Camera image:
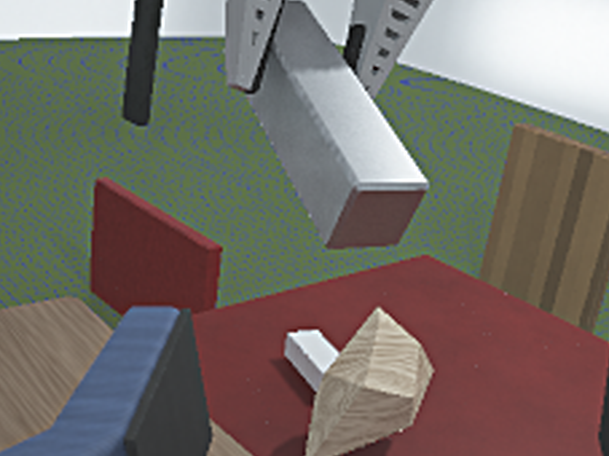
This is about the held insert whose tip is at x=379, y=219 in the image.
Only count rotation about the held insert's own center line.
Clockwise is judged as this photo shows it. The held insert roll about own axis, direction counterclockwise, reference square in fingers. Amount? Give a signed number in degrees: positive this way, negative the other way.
18

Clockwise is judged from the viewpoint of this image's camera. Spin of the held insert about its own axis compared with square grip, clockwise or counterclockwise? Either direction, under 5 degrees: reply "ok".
Counterclockwise

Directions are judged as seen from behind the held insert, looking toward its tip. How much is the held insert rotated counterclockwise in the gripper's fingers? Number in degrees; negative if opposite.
-18
